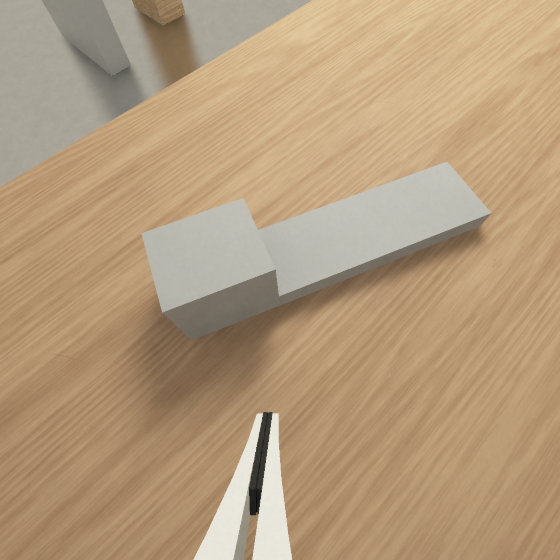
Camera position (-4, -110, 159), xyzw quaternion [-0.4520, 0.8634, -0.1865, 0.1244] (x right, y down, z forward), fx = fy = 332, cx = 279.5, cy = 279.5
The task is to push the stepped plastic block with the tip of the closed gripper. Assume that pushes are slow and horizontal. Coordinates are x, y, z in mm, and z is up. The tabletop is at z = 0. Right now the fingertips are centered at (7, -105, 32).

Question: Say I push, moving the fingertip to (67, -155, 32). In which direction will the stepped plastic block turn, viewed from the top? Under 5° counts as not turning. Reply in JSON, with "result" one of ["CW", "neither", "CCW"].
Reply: {"result": "neither"}
